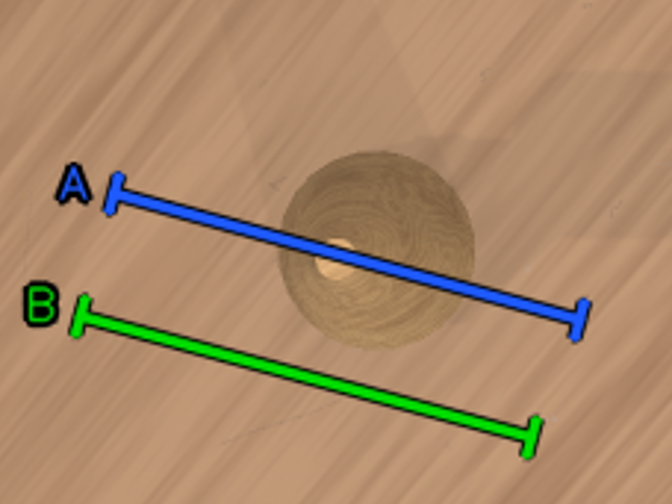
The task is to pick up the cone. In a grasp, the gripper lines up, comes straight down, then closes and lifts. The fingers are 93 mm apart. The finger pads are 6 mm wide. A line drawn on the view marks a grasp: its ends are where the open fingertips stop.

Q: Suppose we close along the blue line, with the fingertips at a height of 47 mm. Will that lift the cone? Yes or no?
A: Yes
